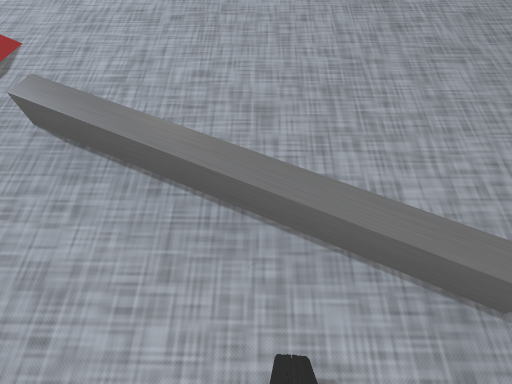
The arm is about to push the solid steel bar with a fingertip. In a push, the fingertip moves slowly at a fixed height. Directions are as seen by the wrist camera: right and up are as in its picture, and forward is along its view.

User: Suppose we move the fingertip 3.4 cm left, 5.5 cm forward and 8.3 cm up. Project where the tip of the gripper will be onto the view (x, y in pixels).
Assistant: (214, 146)

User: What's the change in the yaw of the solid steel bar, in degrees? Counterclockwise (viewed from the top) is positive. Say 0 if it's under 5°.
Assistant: 0
